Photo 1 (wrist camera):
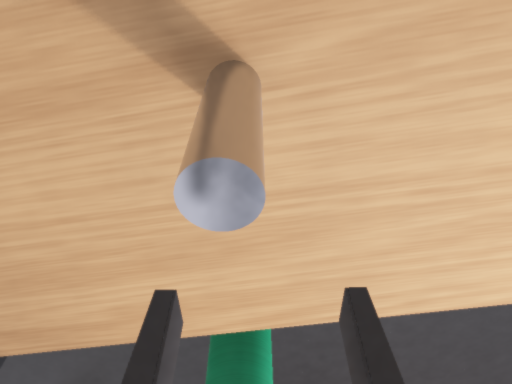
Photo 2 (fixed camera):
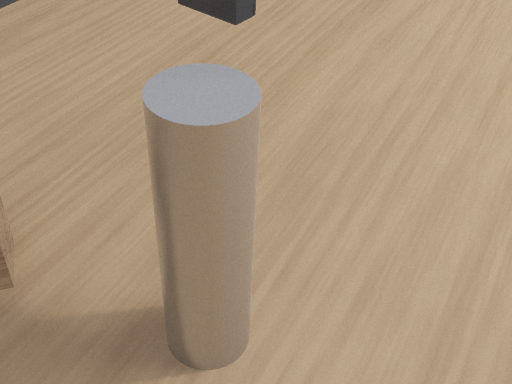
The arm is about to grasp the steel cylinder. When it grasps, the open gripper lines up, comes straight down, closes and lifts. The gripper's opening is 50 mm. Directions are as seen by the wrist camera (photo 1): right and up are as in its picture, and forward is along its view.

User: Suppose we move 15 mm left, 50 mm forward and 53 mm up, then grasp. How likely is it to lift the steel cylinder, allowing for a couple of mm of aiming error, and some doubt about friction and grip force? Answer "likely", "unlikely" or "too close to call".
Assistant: likely

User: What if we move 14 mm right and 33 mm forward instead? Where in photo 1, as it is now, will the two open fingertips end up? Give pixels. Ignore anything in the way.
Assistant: [232, 281] and [358, 279]
